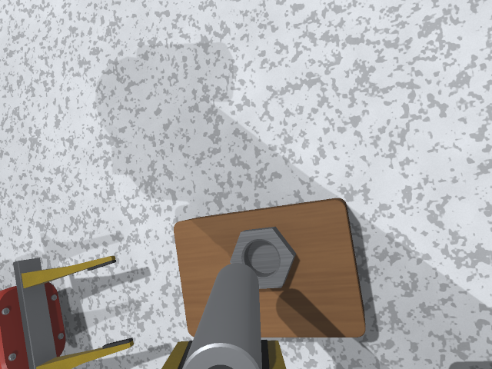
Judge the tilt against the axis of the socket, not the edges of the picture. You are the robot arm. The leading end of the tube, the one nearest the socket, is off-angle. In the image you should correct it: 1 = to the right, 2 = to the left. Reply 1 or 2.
1

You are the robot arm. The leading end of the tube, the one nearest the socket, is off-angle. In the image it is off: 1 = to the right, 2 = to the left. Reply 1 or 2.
2

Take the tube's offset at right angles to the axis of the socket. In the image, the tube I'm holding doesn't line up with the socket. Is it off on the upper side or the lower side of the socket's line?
lower

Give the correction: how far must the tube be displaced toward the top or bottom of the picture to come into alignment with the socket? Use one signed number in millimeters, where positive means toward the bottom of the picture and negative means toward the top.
-1.5 mm

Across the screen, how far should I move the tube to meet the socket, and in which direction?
1.6 mm to the left

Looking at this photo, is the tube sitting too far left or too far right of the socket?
It's sitting too far right.

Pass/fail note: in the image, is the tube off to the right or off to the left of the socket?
Off to the right
